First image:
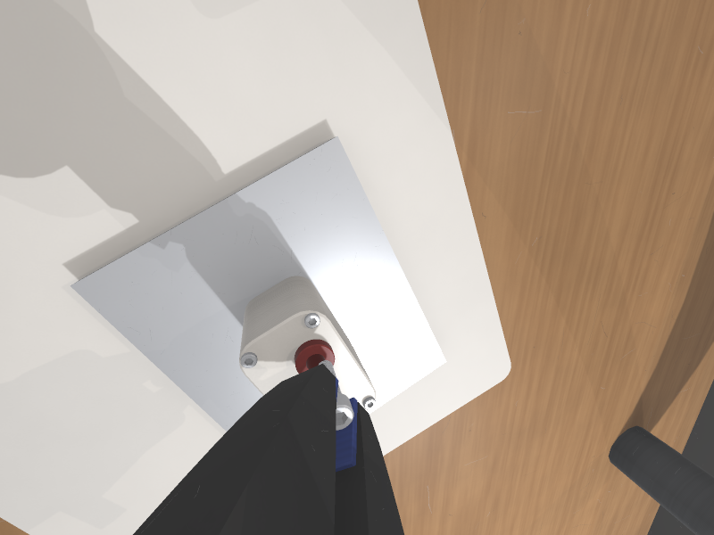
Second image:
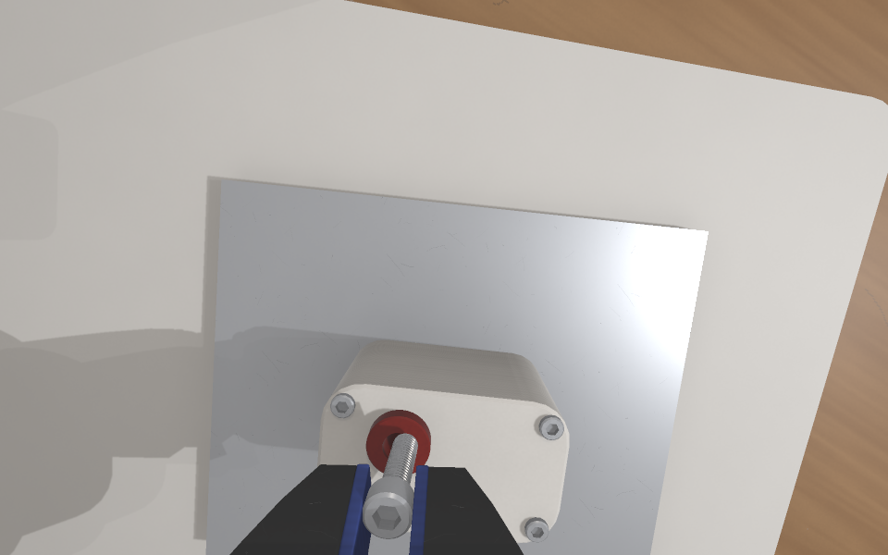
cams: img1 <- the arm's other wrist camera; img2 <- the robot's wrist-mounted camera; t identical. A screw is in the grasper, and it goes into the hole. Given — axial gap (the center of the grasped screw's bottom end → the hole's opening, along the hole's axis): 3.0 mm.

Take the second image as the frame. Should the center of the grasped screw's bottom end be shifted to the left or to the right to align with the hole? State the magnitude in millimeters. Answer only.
1.6 mm left

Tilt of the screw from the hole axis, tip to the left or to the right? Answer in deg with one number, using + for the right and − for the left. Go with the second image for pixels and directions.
+2

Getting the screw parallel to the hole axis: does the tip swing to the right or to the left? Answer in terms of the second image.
left

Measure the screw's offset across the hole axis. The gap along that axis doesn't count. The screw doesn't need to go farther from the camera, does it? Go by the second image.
Yes, it does.

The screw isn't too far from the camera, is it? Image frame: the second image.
No, it isn't.

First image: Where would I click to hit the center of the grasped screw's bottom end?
(325, 366)

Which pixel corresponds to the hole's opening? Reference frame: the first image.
(315, 362)

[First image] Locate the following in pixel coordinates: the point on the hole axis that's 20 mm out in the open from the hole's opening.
(325, 397)

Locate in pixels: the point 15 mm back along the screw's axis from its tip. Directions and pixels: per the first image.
(332, 392)

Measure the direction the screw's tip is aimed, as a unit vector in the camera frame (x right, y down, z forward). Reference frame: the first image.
[-0.26, -0.28, 0.93]

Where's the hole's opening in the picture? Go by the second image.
(398, 447)

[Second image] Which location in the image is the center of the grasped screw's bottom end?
(405, 444)

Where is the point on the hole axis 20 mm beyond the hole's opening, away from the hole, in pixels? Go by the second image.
(387, 495)

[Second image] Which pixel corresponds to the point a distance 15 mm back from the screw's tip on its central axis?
(396, 480)

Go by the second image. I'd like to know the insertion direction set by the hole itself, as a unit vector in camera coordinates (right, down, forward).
[0.01, -0.14, 0.99]

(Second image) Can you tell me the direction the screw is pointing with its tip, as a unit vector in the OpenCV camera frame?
[0.05, -0.15, 0.99]

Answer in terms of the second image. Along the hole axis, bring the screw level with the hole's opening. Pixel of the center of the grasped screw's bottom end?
(406, 438)

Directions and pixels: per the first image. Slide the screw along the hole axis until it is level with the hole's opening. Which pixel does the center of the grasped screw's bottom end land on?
(323, 362)

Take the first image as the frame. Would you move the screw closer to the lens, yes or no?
Yes

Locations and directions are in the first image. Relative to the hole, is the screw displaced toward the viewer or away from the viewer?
Away from the viewer
